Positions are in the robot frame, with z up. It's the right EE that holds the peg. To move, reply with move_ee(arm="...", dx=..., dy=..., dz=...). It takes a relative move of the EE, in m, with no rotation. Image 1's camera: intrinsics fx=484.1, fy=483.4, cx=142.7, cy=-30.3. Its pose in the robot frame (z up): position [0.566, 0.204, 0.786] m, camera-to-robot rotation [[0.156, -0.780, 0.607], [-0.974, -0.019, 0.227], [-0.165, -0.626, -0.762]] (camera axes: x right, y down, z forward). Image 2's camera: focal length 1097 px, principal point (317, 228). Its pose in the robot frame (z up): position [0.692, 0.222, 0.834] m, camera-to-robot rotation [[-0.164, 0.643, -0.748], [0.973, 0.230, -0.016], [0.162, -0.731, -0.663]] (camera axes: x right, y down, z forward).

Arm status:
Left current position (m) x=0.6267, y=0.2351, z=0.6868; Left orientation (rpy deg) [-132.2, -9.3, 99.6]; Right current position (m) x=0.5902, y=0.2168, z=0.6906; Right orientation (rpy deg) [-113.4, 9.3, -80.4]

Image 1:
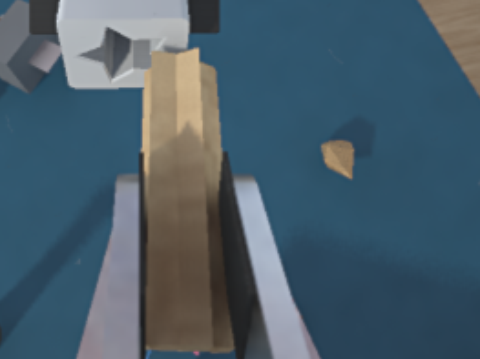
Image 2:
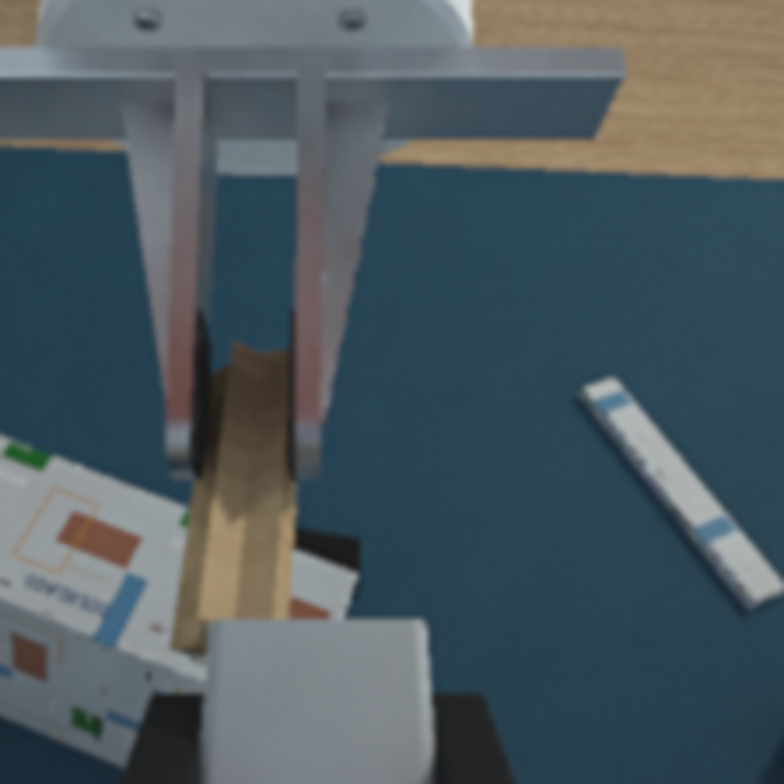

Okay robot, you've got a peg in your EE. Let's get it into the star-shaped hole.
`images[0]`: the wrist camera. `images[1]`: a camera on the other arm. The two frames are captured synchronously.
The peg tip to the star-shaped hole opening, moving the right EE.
move_ee(arm="right", dx=-0.0005, dy=0.0120, dz=0.0024)
